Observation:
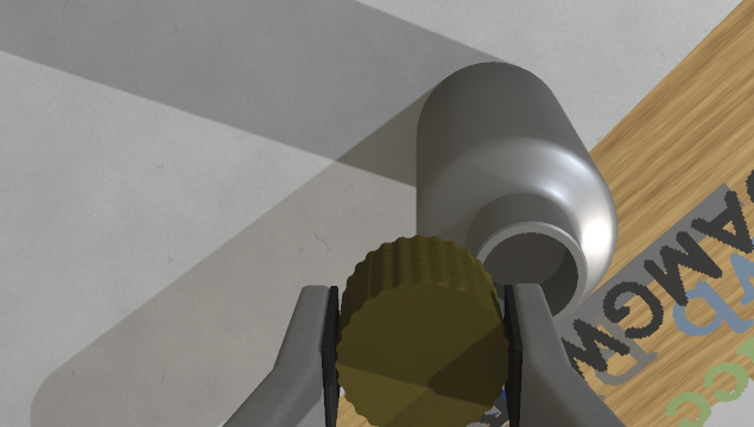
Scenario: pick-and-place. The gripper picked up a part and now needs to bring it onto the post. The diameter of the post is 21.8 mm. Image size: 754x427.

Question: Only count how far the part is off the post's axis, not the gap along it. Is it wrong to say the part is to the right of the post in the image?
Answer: Yes

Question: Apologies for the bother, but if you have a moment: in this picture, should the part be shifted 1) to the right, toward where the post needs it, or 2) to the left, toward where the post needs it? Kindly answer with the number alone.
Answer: 1

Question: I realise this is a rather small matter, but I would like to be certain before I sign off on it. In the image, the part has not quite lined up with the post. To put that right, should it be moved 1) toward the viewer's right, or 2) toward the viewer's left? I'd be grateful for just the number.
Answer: 1

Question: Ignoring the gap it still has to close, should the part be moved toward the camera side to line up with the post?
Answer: Yes

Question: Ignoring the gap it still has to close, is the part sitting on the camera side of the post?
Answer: No

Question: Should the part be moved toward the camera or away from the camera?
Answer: toward the camera
